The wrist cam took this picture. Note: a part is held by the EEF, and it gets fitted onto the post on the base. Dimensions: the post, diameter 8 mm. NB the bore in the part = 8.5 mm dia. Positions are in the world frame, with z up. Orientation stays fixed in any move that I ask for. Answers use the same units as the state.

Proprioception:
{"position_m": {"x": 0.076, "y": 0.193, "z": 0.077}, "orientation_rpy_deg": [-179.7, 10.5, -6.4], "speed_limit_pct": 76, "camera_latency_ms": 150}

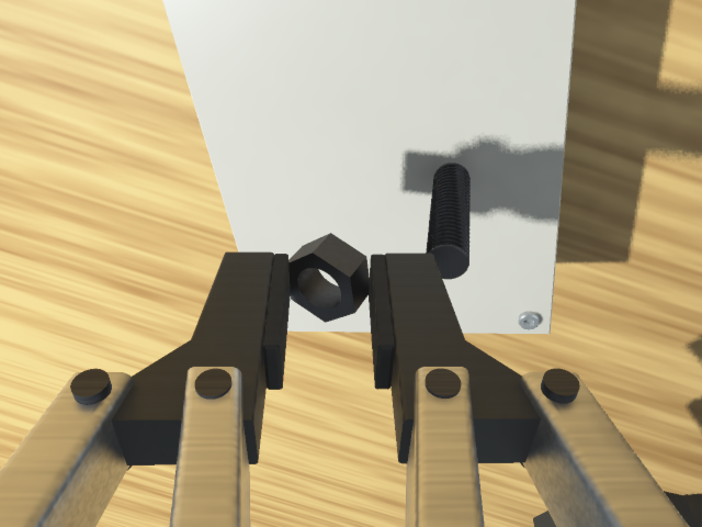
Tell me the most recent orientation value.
[-179.7, 10.5, -6.4]
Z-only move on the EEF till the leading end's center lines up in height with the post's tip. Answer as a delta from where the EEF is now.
{"x": 0.000, "y": 0.000, "z": -0.003}
